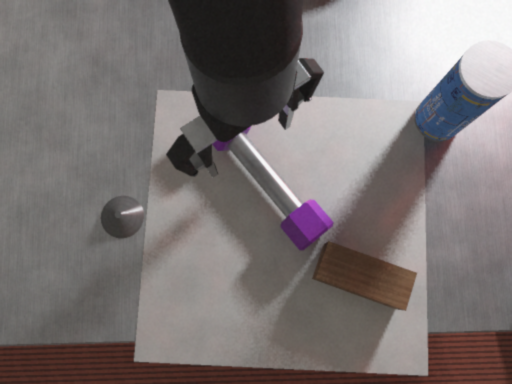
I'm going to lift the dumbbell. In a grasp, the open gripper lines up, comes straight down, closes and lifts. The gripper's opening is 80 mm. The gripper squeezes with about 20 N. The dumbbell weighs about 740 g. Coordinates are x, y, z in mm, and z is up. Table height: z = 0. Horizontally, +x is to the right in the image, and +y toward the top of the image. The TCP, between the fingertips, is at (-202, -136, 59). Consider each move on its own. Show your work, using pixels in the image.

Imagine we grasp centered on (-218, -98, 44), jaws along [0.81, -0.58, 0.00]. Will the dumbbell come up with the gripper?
Open fingertips: (202, 94) and (264, 136)
Their height above the table: 44 mm
Way in: clear.
Between the pads: nothing. They close 4 mm short of it.
Answer: No

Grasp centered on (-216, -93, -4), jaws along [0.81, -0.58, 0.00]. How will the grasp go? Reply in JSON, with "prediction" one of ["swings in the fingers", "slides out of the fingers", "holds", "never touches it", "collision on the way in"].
Open fingertips: (208, 106) and (265, 145)
Their height above the table: -4 mm
Way in: a finger hits the table at (262, 148).
Answer: {"prediction": "collision on the way in"}

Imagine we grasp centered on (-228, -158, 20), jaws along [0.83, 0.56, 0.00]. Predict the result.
Open fingertips: (193, 198) and (256, 156)
Their height above the table: 20 mm
Way in: a finger hits the dumbbell at (259, 158).
Answer: A finger hits the dumbbell on the way in.

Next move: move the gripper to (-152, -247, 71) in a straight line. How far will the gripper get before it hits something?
Path of the gripper's tip: (248, 147) to (301, 257)
Height above the table: 59 mm to 71 mm
Nothing is in the way.
Answer: All the way

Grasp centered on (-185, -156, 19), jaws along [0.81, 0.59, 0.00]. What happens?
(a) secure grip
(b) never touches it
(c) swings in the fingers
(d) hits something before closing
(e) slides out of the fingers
Open fingertips: (234, 197) and (295, 154)
Their height above the table: 19 mm
Way in: clear.
The fingers overlap it by 14 mm from their tips.
Width at the pads: 24 mm
Once gripped, the pads press on it head-on.
Weight: about 740 g
Center of mass: (265, 174), 1 mm horizontally from the middle of where it's gripped
The pads can hold that.
Answer: a
